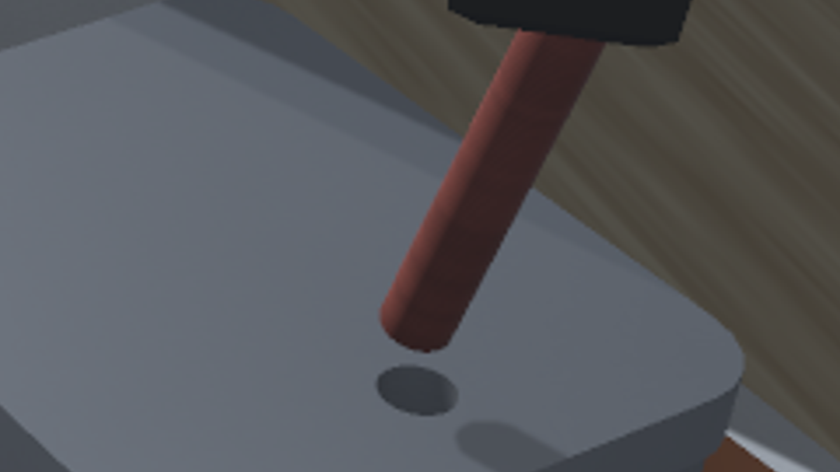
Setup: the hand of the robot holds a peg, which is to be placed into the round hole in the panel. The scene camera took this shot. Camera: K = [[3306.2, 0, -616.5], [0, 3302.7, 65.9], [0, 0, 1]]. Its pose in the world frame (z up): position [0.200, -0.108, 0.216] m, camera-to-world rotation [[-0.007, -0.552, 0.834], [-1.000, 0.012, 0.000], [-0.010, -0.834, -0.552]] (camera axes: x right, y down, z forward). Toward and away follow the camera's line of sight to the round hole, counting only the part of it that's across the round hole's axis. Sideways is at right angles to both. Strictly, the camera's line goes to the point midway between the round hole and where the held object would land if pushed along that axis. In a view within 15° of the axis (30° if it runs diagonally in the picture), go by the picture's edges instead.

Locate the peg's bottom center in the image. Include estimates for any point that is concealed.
[413, 329]
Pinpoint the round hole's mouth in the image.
[417, 390]
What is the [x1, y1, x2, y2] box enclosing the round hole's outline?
[376, 365, 458, 415]
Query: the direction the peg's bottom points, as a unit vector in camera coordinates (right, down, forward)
[-0.10, 0.69, 0.72]
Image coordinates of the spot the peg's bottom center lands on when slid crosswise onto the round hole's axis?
[431, 325]
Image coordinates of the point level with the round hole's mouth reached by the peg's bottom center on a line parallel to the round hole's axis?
[399, 394]
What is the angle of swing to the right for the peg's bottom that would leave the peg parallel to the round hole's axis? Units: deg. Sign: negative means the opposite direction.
10.3
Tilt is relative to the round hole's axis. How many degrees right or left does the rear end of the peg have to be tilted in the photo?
10.3° left.
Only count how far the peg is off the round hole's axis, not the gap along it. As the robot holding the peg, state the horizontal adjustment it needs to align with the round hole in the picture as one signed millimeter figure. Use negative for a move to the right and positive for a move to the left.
-1.3 mm
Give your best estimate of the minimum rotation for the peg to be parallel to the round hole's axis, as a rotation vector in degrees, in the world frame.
[-6, 13, 0]
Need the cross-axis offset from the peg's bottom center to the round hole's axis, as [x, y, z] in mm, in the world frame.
[0.4, -1.5, 0.0]
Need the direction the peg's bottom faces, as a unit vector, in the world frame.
[0.22, 0.11, -0.97]
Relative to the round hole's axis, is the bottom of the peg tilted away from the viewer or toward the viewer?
Away
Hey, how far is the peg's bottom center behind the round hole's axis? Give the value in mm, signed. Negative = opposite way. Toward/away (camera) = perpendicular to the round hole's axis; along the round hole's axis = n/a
-1.0
